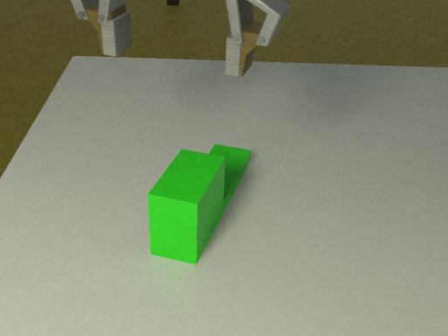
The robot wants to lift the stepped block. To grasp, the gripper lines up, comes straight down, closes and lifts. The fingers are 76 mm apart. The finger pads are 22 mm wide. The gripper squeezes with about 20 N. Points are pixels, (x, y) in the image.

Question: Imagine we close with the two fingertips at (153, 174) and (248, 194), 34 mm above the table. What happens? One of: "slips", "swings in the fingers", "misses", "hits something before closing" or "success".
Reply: success
